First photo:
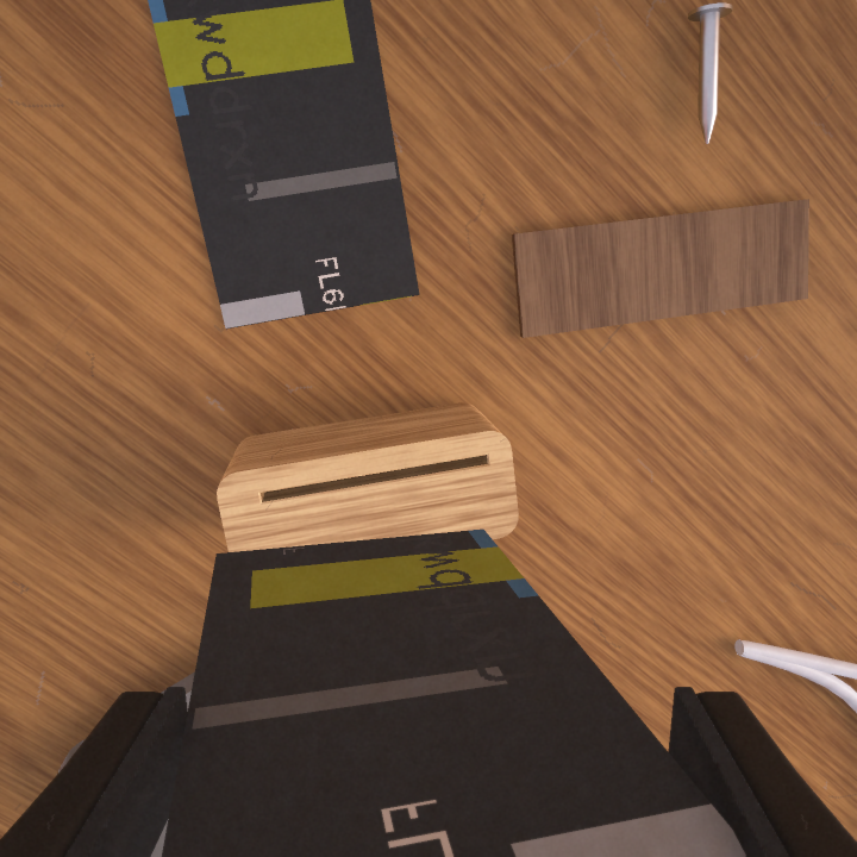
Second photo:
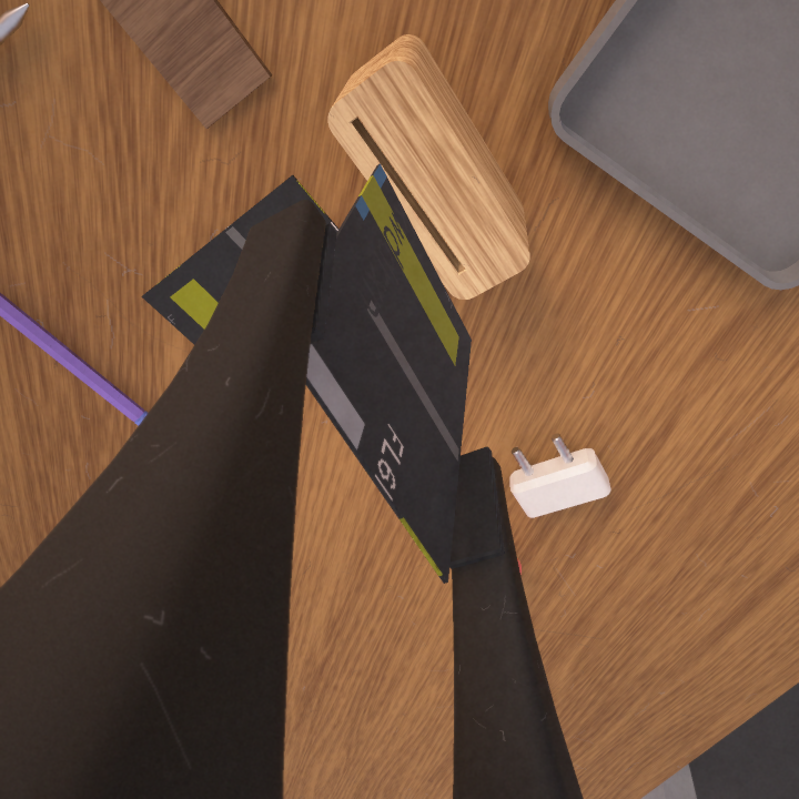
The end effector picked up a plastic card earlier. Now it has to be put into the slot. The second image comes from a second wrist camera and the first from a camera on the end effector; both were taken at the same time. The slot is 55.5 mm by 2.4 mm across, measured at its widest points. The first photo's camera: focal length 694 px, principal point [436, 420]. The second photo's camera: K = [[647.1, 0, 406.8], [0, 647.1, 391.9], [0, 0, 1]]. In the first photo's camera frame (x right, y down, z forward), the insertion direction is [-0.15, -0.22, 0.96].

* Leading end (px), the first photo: [355, 542]
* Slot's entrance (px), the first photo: [376, 478]
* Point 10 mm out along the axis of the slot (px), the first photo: [379, 491]
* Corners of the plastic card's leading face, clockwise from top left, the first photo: [223, 552], [477, 529], [477, 533], [224, 556]
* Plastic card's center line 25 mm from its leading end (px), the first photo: [373, 598]
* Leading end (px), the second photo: [427, 258]
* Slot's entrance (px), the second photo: [411, 201]
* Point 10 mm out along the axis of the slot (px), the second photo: [408, 215]
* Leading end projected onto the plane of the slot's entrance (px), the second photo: [433, 213]
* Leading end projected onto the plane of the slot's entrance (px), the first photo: [351, 496]
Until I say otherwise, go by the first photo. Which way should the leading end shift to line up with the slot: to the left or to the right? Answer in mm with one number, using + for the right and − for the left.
6.7
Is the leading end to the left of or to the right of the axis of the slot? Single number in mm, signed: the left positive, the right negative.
6.7
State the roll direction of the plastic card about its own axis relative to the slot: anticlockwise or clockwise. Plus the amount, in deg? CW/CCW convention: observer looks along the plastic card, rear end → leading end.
7° clockwise
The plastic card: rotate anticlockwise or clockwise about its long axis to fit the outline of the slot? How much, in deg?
7° anticlockwise
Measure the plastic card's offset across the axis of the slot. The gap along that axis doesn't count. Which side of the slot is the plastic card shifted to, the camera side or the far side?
The far side, 3.4 mm.
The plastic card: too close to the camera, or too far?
Too far
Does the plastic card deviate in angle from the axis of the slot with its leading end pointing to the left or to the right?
Left
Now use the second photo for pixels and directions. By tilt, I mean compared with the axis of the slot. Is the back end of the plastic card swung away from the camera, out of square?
No
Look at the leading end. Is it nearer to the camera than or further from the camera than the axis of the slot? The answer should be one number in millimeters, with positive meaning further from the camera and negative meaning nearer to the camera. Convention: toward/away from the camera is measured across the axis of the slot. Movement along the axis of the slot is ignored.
2.6
